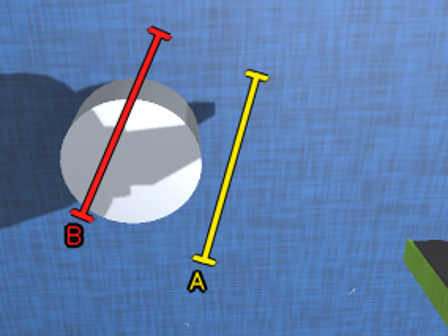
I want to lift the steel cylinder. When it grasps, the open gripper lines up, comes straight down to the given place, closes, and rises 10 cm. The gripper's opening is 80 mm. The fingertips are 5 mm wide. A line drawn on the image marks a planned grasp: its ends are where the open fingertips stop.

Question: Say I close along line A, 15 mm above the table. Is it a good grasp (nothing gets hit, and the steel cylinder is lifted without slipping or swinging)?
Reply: No
